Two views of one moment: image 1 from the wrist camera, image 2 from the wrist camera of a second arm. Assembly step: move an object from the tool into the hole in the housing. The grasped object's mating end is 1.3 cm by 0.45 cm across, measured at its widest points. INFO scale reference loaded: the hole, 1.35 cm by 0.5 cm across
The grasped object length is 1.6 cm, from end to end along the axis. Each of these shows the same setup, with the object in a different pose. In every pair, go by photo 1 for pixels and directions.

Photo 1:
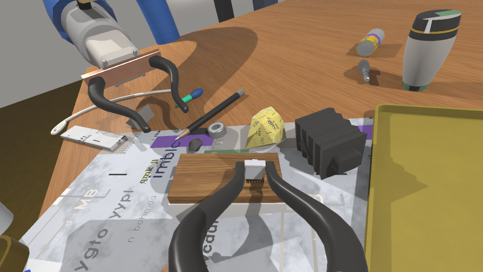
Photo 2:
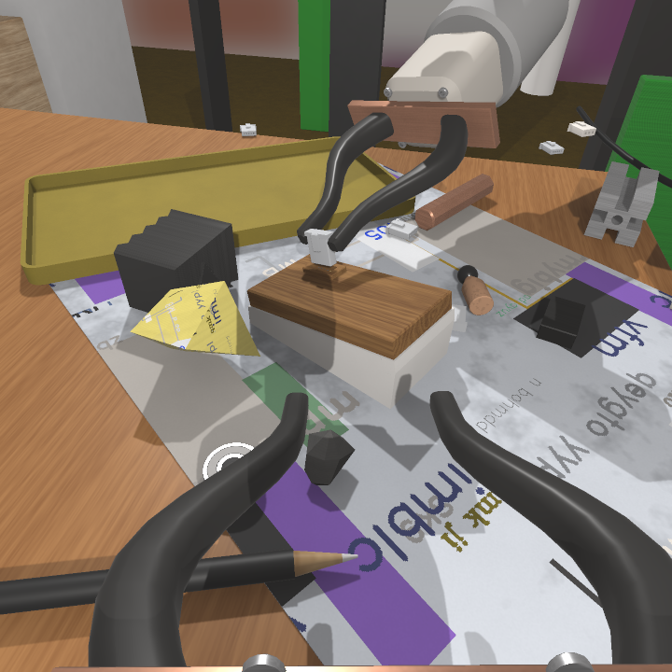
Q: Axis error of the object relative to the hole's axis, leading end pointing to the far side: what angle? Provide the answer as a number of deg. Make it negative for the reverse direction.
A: 2
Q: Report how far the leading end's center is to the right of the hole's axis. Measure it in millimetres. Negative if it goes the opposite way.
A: -1.4
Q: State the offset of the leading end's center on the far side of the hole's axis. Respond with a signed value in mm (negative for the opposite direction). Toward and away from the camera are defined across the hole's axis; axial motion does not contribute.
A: 0.9
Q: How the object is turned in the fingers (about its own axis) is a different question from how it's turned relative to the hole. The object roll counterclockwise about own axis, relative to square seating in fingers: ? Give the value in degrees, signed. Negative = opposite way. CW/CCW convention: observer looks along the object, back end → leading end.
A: 0
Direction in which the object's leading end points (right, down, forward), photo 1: [-0.05, 0.75, 0.66]
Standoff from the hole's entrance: 2.5 mm

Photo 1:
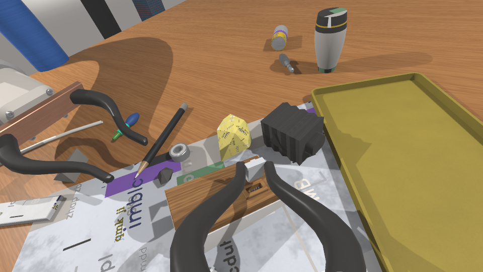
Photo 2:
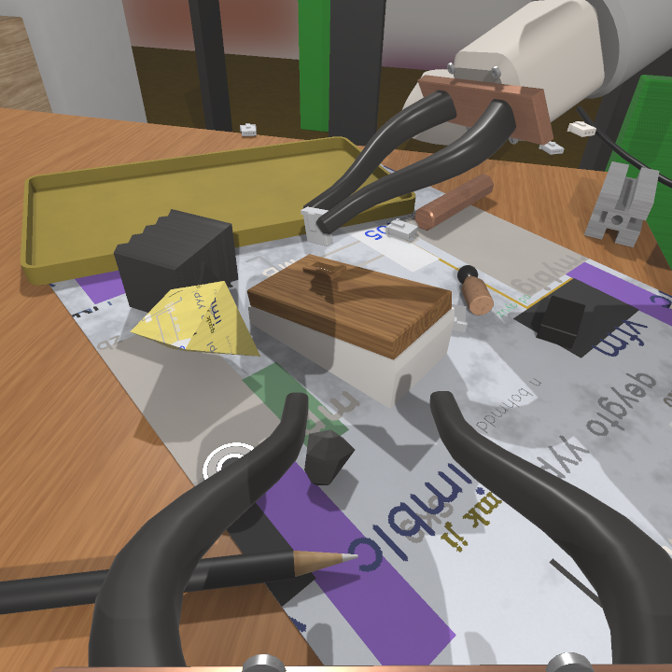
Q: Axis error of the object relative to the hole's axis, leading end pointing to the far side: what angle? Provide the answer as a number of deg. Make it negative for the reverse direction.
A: 0
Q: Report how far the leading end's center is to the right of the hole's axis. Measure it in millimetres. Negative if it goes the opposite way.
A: -0.1
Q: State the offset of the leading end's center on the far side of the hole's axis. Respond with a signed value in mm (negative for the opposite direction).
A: 0.2
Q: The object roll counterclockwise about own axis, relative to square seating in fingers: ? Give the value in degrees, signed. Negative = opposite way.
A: 27
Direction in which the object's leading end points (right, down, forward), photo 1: [0.02, 0.77, 0.64]
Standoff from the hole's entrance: 12.7 mm
